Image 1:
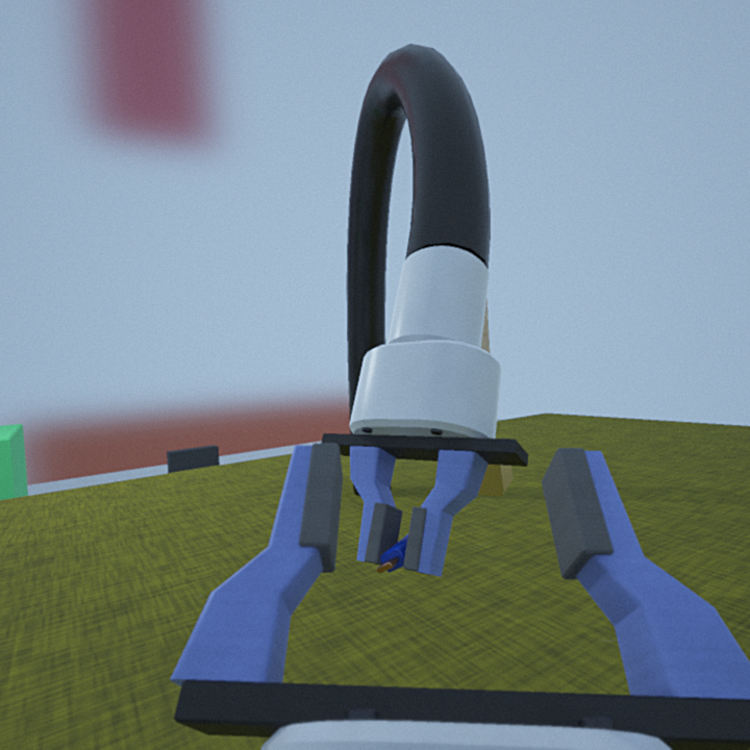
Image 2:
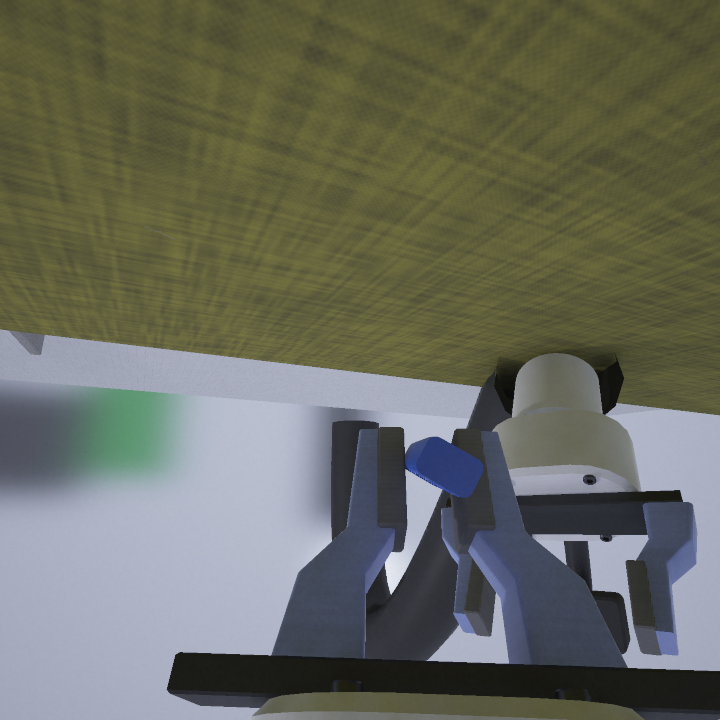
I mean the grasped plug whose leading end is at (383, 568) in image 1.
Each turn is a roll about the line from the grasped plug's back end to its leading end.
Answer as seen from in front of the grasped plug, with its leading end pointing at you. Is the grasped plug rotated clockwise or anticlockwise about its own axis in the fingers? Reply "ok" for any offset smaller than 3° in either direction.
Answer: Anticlockwise
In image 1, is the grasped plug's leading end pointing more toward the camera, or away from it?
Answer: Toward
